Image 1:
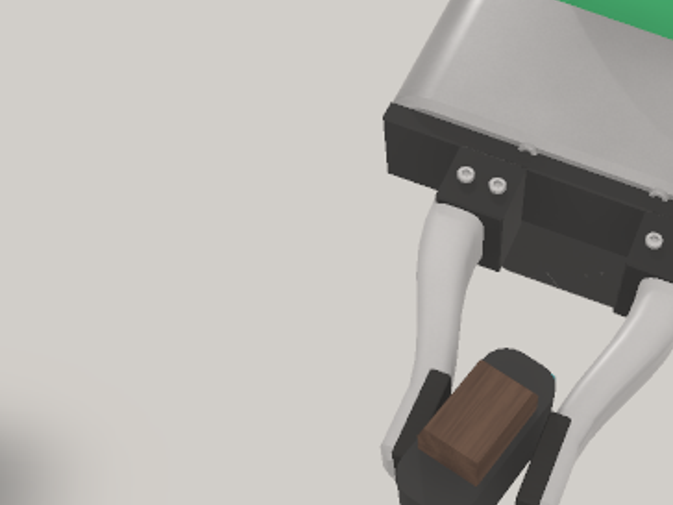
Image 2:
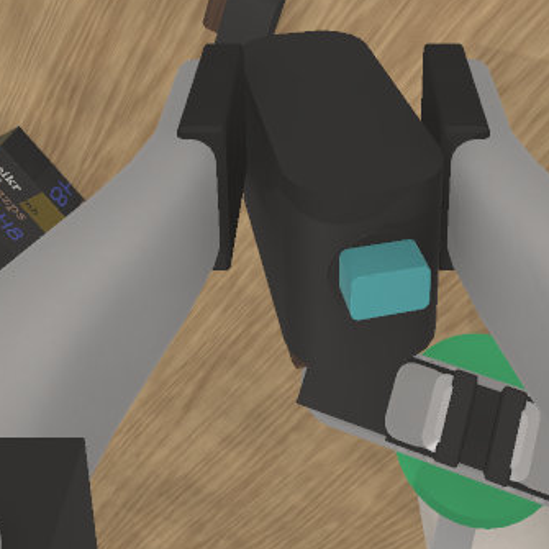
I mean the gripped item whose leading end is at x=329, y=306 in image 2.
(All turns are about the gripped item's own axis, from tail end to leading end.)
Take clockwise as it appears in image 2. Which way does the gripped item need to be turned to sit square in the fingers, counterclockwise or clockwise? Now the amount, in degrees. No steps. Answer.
clockwise, 14 degrees
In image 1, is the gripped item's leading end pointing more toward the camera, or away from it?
toward
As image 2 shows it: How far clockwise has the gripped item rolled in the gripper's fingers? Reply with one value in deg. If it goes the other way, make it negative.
-14
